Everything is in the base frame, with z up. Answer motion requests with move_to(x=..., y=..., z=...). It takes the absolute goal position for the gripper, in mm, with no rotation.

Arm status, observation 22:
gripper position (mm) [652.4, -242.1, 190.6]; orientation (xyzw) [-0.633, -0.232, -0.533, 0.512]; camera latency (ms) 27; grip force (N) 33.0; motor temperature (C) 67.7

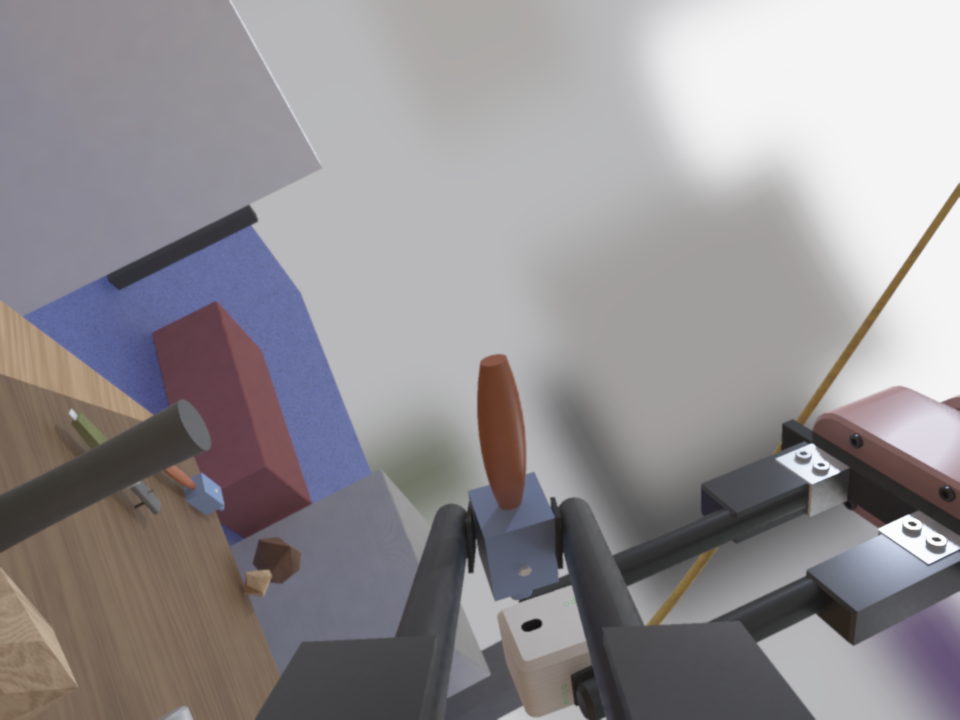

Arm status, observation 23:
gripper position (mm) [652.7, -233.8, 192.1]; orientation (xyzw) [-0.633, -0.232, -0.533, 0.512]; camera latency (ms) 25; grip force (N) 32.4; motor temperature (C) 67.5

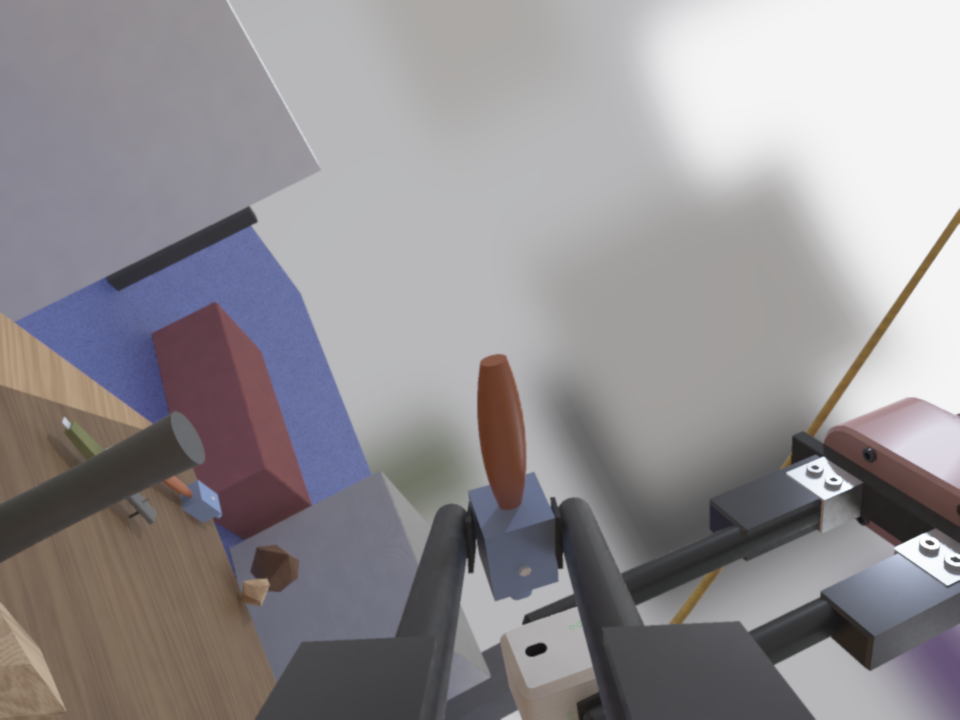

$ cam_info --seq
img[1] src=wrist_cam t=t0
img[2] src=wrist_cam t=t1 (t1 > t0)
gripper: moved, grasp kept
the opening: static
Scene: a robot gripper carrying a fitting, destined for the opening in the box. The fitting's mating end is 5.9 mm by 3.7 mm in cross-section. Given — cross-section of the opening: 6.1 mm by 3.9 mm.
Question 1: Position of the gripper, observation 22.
[652.4, -242.1, 190.6]

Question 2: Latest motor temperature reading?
67.5 C
